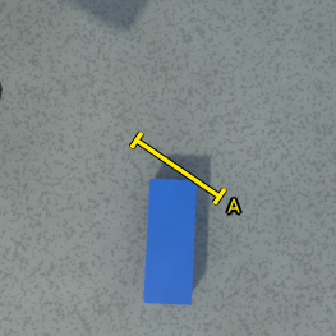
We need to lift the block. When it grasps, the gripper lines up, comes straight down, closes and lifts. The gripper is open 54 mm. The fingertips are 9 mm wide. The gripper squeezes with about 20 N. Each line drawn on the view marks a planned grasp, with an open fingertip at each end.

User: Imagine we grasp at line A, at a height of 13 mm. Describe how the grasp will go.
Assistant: It slips out as the fingers close.
